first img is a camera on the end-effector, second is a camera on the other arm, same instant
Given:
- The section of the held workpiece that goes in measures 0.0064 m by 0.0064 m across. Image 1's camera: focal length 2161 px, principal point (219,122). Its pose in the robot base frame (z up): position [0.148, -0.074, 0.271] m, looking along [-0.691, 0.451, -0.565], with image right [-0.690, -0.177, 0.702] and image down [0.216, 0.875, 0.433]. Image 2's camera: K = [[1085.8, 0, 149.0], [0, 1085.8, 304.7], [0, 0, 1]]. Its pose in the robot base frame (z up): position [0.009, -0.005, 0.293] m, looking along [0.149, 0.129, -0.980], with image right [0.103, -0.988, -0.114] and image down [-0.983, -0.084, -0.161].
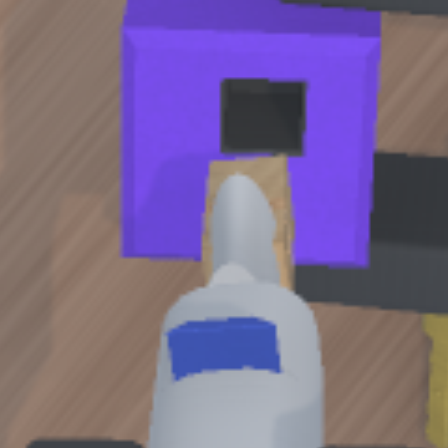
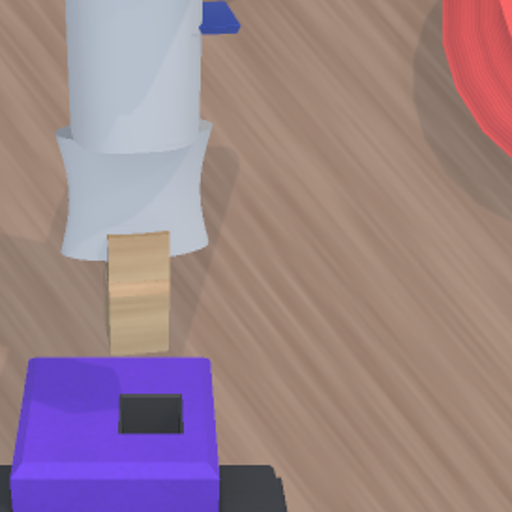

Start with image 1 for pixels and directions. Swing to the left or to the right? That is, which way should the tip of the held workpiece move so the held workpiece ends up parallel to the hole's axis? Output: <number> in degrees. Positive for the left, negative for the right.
0
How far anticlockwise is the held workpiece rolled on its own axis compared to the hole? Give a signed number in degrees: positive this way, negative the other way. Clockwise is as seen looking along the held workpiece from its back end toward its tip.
8
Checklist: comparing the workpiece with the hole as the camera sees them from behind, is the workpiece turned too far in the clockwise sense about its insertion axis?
No
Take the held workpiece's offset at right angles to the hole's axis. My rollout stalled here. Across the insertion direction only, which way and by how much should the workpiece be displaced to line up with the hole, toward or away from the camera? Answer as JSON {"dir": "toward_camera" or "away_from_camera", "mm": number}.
{"dir": "toward_camera", "mm": 1.7}
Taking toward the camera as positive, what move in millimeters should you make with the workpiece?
1.7 mm
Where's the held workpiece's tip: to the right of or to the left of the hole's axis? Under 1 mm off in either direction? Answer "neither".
neither
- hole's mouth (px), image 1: (263,117)
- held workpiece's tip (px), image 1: (252,190)
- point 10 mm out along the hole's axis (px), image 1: (260,171)
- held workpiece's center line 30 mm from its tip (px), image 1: (240,393)
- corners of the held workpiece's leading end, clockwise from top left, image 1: (209,159), (286,153), (294,220), (218,226)
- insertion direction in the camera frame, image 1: [0.04, -0.45, 0.89]
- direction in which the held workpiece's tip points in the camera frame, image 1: [0.04, -0.45, 0.89]
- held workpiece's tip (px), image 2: (136,337)
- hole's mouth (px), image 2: (150,413)
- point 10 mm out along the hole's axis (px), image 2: (151,342)
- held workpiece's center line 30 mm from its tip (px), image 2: (134,82)
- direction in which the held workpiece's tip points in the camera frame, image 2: [0.00, 0.84, 0.55]
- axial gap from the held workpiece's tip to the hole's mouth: 10.2 mm
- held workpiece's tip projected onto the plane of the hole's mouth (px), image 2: (136,409)
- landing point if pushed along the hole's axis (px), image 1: (255,134)
